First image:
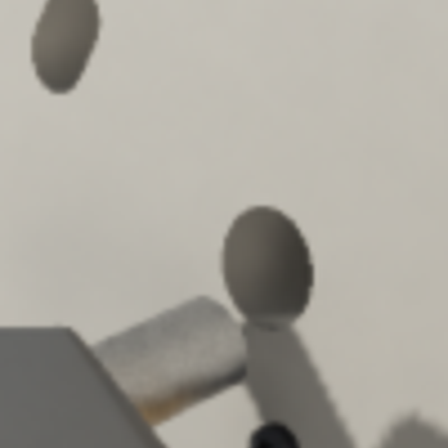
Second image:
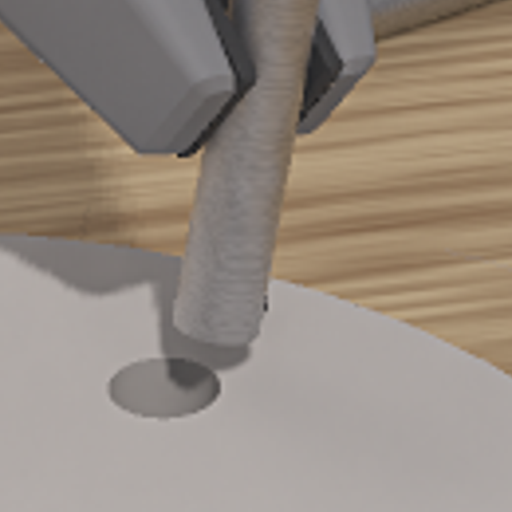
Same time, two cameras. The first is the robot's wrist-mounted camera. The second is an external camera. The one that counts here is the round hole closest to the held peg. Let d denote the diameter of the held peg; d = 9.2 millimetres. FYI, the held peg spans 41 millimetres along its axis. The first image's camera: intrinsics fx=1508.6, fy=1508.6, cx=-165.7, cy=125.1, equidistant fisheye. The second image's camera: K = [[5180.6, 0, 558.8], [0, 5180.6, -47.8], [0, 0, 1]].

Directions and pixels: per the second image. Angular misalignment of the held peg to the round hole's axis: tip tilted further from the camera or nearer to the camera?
nearer
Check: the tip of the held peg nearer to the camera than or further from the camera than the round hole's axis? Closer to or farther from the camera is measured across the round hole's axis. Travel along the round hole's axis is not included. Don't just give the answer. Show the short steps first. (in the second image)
The second image: tip at (216, 325), round hole at (164, 387)
The first image: tip at (214, 342), round hole at (266, 268)
Let g be the gap along the axis, d the offset away from the second image's camera, and s the offset to the right in the second image
s ≈ 5.5 mm
In the second image it looks 6.4 mm out along the axis: 0.84 g + 0.54 d = 6.4
In the first image it looks 5.8 mm across the axis (down is positive): 0.95 d + 0.31 s = 5.8
Solving: g = 4.8 mm, d = 4.3 mm
=> further
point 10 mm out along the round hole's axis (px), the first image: (190, 284)
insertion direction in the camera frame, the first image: [0.86, -0.08, 0.51]
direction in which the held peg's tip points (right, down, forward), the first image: [0.86, -0.28, 0.43]
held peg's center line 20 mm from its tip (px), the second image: (247, 150)
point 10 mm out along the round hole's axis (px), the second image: (163, 306)
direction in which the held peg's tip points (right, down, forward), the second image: [-0.18, 0.93, 0.32]
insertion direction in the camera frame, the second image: [-0.03, 0.89, 0.46]
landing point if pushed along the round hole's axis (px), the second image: (216, 365)
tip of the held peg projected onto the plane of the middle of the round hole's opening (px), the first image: (249, 333)
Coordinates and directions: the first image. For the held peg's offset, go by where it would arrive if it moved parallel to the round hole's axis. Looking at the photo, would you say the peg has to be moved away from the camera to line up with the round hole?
No
